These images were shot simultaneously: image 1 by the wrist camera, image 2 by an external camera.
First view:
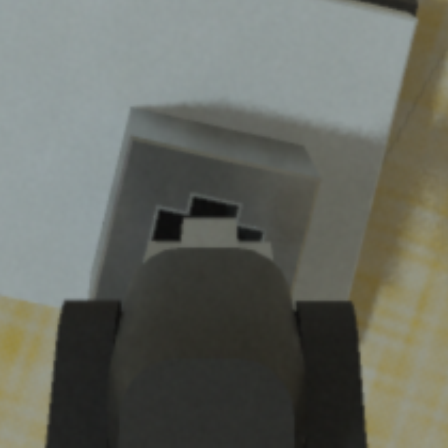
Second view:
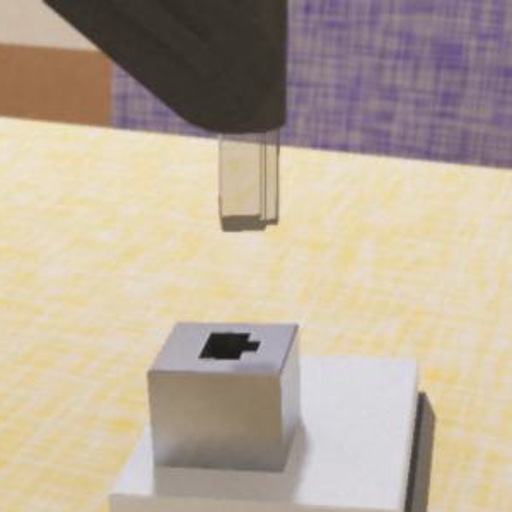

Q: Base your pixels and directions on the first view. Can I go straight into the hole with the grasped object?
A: No. Tilt the grasped object's rear end 3 deg to the right and 3 deg further from the camera, pivoting on its tip. Turn it 13 deg clockwise, as seen from its rear end. Move the grasped object 3 mm further from the camera. Then slide it straight in.
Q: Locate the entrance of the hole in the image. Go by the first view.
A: [204, 249]
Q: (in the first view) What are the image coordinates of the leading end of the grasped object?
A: [209, 275]
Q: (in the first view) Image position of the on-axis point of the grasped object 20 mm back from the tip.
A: [208, 340]
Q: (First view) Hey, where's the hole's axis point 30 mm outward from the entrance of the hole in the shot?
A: [220, 347]
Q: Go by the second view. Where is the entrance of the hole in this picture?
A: [224, 346]
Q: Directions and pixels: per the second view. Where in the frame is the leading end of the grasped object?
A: [241, 223]
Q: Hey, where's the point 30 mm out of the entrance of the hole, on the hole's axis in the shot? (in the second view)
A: [216, 164]
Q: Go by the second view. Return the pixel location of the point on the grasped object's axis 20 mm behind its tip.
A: [241, 92]
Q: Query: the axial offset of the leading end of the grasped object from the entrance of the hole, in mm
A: 20
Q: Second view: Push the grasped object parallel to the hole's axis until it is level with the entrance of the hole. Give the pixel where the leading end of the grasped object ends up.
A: [246, 343]
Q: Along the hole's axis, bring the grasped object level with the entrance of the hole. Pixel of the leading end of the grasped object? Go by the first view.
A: [199, 219]
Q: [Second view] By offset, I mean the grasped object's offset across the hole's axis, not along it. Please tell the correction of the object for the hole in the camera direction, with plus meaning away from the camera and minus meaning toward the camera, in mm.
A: -1 mm
